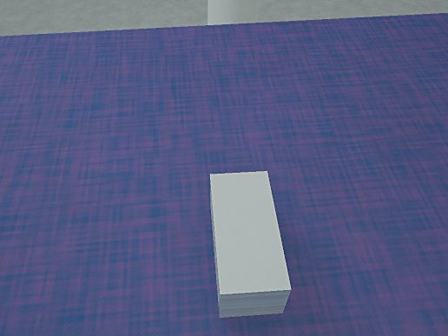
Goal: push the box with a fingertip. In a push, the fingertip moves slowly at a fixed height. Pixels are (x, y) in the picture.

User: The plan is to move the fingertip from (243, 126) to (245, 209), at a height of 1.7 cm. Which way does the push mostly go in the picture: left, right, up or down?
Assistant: down

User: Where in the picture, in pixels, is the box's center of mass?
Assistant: (244, 240)

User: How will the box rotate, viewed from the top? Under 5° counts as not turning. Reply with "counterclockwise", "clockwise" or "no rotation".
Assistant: no rotation
